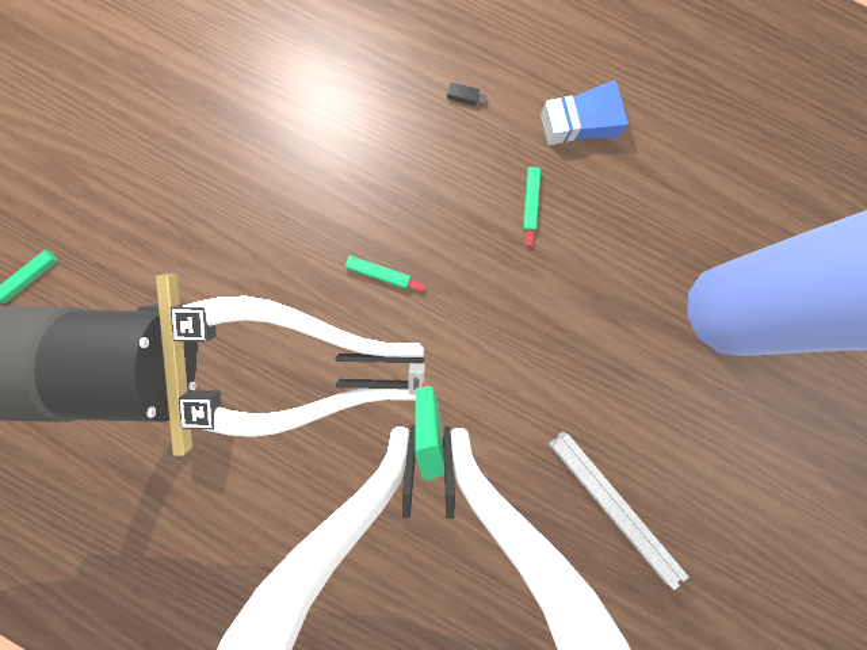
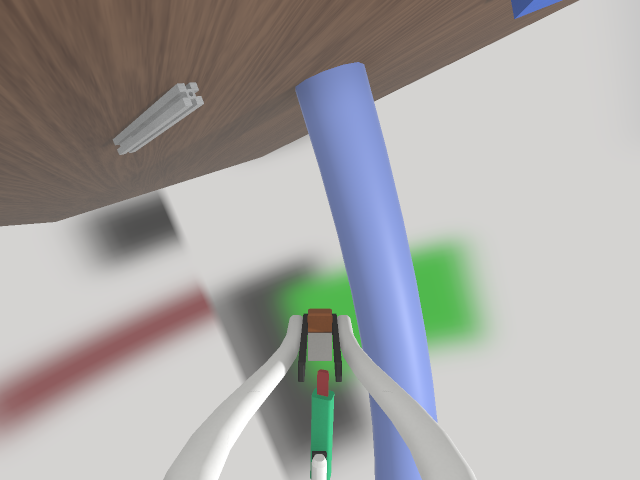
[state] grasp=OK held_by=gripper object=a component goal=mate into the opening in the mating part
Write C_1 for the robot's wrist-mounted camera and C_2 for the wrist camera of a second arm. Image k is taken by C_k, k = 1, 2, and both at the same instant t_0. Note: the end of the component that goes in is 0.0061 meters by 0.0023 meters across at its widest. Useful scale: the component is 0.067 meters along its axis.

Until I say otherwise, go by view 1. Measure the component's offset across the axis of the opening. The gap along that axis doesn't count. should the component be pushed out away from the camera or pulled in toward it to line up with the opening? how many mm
pushed out away from the camera, 2.2 mm
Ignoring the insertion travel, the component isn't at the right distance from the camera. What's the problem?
It's too close to the camera.
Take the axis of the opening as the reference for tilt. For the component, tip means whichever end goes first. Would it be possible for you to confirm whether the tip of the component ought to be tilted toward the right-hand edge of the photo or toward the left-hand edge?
It ought to be tilted toward the right-hand edge.
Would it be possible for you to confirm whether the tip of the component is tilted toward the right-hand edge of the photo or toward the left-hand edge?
It is tilted toward the left-hand edge.
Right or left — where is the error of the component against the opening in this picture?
Right
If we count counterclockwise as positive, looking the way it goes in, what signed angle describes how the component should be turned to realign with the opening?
-17°
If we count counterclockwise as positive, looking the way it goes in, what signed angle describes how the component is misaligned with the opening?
17°
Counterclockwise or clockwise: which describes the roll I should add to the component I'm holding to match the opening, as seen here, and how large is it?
Clockwise, 17°.
